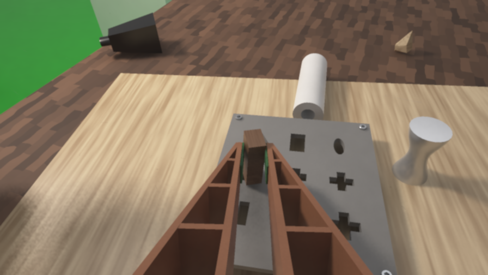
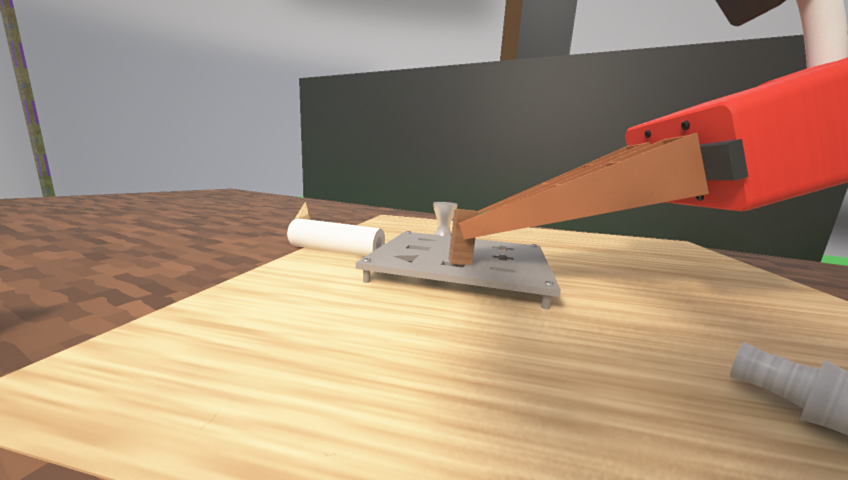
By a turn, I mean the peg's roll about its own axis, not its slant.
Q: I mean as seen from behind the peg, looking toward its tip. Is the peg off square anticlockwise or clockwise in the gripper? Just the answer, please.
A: anticlockwise

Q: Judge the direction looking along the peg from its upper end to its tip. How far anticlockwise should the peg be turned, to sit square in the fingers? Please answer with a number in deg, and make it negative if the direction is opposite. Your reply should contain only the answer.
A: -13.5

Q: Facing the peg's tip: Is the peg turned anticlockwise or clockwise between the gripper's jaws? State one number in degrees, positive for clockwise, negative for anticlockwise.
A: +13.5

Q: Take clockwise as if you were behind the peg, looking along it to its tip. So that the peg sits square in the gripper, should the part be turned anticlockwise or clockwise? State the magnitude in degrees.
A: 13.5 degrees clockwise
